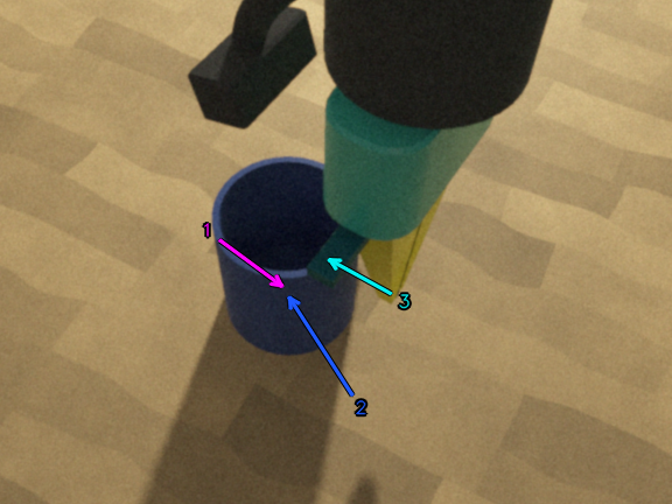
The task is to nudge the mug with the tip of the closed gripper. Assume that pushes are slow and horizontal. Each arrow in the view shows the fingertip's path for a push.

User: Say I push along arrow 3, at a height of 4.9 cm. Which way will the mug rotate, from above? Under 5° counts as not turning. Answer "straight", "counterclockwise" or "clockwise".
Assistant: straight
